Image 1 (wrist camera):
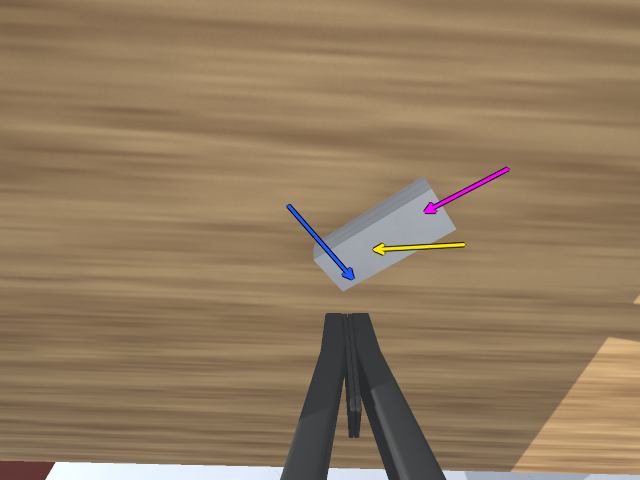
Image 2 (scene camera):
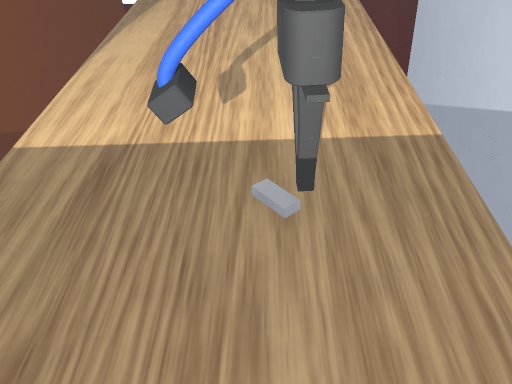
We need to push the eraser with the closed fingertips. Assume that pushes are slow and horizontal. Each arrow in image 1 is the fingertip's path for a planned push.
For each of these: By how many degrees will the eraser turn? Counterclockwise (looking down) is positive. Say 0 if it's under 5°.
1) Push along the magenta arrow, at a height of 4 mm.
0
